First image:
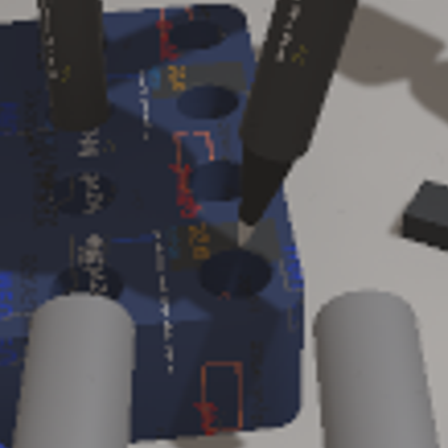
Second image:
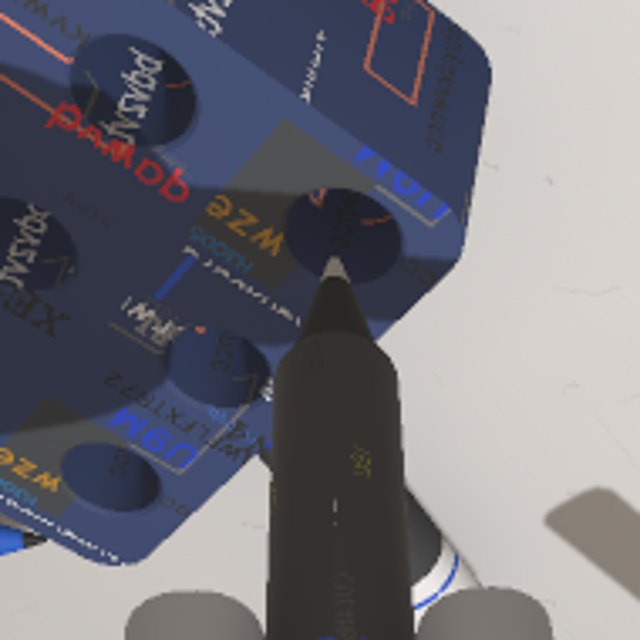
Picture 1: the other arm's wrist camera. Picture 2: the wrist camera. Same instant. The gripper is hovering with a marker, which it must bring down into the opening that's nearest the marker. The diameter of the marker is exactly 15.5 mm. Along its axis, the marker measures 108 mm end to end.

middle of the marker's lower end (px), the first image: [241, 243]
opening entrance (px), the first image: [234, 271]
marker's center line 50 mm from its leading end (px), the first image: [297, 63]
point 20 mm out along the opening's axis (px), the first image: [232, 203]
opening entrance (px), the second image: [341, 241]
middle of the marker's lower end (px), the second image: [334, 262]
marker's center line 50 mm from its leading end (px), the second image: [337, 479]
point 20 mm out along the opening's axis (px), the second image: [319, 336]
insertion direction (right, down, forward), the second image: [0.10, -0.79, 0.60]
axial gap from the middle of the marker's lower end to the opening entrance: 7.2 mm
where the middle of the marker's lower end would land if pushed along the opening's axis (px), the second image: [342, 229]
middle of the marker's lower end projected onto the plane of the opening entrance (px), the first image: [241, 267]

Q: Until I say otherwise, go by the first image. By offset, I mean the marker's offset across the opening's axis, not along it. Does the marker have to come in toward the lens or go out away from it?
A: in

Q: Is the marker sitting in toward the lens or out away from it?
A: out

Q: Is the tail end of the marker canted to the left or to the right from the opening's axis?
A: right

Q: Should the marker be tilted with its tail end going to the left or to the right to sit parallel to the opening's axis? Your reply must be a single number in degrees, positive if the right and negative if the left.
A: -14

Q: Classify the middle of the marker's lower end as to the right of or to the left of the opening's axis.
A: right

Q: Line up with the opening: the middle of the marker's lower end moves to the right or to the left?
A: left

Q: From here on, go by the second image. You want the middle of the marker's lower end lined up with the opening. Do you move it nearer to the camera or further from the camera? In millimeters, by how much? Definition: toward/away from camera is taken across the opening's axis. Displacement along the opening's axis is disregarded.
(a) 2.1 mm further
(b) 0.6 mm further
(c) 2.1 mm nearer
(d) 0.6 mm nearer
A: a

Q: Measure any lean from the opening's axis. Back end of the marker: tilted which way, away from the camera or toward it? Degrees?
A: Toward the camera, 12°

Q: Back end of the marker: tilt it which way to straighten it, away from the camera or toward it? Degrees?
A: Away from the camera, 12°
